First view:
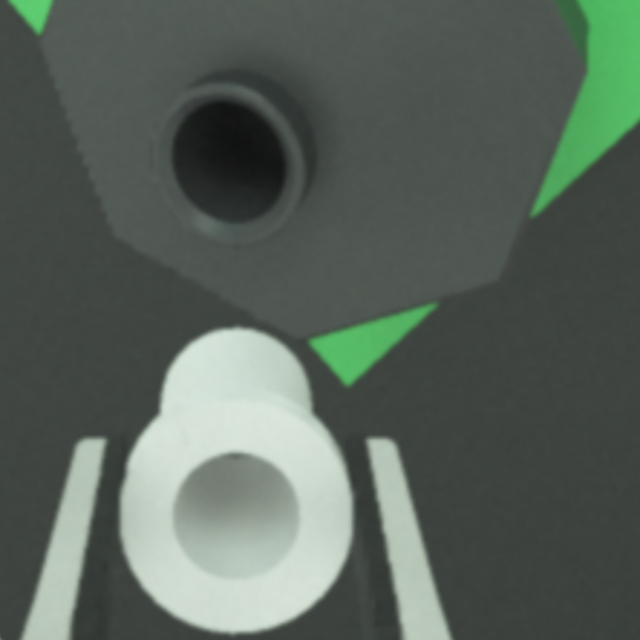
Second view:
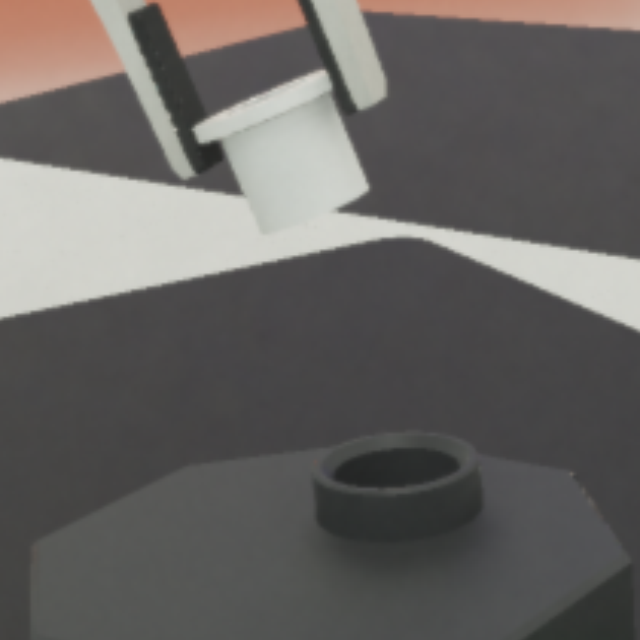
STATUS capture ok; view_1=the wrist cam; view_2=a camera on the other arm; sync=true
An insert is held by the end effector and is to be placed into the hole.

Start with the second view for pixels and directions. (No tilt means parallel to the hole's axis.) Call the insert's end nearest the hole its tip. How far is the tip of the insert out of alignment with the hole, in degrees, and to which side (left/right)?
17 degrees, right
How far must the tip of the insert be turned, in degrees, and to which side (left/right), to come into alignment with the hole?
17 degrees, left
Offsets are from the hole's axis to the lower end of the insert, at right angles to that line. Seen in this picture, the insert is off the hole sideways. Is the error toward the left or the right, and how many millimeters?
Toward the left, 8 mm
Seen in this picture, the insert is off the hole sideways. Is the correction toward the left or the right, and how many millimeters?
Toward the right, 8 mm
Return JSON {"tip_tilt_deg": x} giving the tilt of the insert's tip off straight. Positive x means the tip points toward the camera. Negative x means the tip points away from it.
{"tip_tilt_deg": 7}
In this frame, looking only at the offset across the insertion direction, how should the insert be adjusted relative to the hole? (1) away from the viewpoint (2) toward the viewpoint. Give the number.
2
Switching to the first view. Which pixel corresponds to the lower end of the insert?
[236, 402]
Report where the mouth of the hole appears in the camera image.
[224, 165]
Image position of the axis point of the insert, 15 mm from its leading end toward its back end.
[236, 505]
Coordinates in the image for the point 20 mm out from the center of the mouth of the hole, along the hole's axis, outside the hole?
[169, 227]
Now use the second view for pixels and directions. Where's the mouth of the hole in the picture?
[395, 460]
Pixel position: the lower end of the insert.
[314, 210]
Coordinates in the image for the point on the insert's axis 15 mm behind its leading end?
[270, 106]
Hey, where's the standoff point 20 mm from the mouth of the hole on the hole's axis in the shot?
[383, 317]
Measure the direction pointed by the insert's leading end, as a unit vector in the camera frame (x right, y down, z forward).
[0.38, 0.88, 0.27]
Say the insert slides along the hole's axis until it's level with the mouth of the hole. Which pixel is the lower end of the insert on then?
[335, 426]
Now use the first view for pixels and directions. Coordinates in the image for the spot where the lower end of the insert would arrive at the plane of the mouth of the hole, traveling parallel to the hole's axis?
[310, 267]
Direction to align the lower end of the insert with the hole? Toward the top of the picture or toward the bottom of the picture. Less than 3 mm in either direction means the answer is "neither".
up
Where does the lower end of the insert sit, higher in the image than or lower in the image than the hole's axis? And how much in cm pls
lower, 1.2 cm
